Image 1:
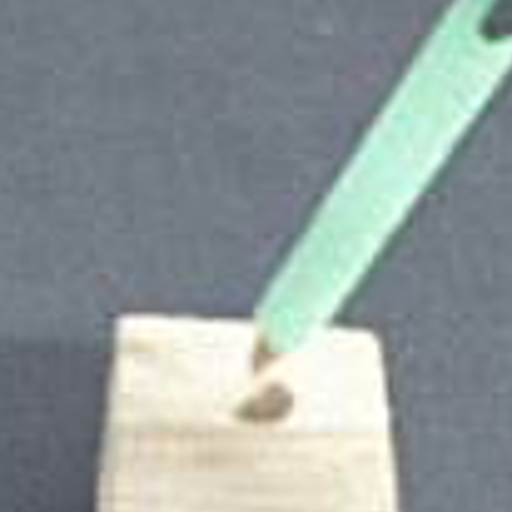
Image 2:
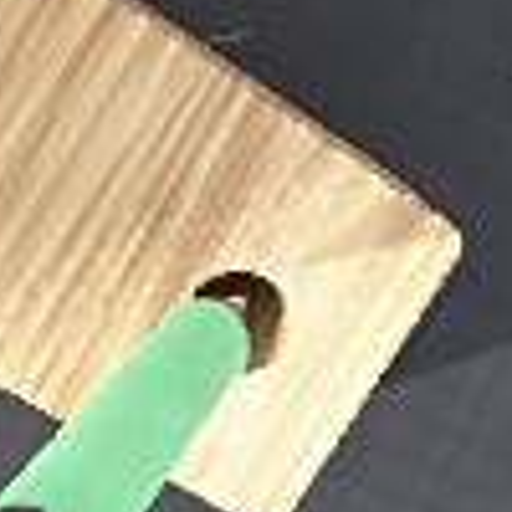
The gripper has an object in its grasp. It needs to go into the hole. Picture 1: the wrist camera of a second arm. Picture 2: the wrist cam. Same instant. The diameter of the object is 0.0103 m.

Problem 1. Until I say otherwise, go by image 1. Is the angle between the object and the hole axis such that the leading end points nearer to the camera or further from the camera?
further
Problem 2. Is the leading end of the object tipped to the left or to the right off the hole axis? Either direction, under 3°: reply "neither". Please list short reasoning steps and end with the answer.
Leading end at (245, 382)
50 mm back along its center line: (360, 213)
If it were straight, that would be at (291, 147)
The difference has a component of 79.7 px to the right
At about 6.64 px/mm, that's 79.7 / 6.64 = 12.0 mm
Its back end leans asin(12.0 / 50) = 14° that way, so its leading end points to the left
So: left
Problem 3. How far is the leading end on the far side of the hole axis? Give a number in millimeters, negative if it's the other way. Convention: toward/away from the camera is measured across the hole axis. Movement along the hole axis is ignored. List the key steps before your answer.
Image 1: leading end at (245, 382), hole at (258, 396)
Image 2: leading end at (238, 299), hole at (240, 323)
Let g be the gap along the axis, d the offset away from image 1's camera, and s the offset to the right in image 1
s ≈ -2.7 mm
In image 1 it looks 2.0 mm out along the axis: 0.73 g + 0.69 d = 2.0
In image 2 it looks -2.7 mm out along the axis: 0.25 g + 0.89 d + 0.38 s = -2.7
Solving: g = 6.2 mm, d = -3.6 mm
So: -3.6
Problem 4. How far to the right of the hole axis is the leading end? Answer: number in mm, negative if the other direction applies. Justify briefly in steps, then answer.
Leading end at (245, 382), hole at (258, 396)
Gap along the axis ≈ 6.3 mm
Pushed straight in, it lands at (240, 408)
Its miss has a component of 15.4 px to the left
Scale that way ≈ 5.67 px/mm
Offset = 15.4 / 5.67 = 2.7 mm
So: -2.7
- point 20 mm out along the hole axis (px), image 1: (275, 312)
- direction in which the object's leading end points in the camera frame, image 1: [-0.23, 0.45, 0.86]
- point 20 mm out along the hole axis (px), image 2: (259, 363)
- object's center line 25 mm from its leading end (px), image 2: (192, 358)
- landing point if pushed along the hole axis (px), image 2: (232, 288)
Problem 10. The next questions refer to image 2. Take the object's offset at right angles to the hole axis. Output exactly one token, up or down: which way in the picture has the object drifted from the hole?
up
